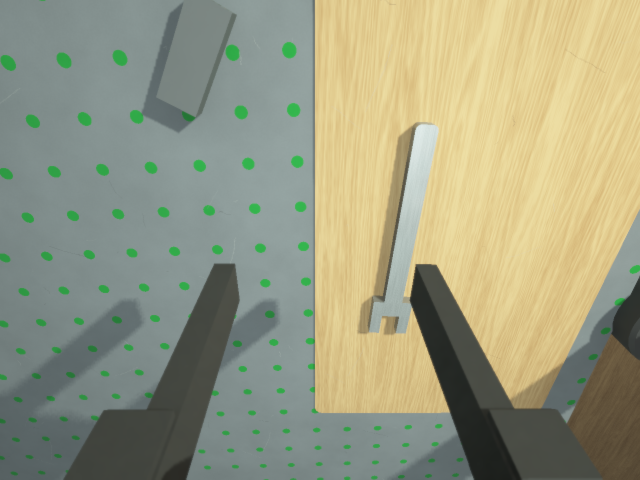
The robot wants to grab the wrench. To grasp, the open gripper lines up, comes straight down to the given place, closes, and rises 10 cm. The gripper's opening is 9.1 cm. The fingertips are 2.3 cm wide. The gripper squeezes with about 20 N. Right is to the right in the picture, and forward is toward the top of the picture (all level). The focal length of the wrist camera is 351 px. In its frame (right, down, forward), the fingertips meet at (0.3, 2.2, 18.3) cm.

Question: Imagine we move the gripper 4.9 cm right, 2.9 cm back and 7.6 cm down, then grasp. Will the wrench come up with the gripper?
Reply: Yes.
